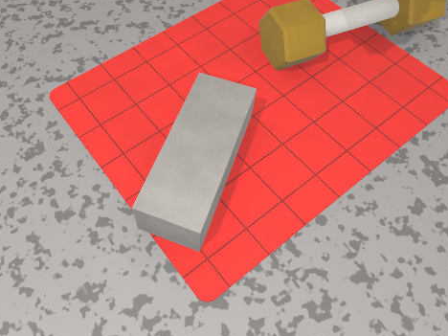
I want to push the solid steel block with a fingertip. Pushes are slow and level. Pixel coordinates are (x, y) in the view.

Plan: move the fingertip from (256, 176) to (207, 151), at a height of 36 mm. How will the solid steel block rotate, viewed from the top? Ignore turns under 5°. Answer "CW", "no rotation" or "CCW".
no rotation
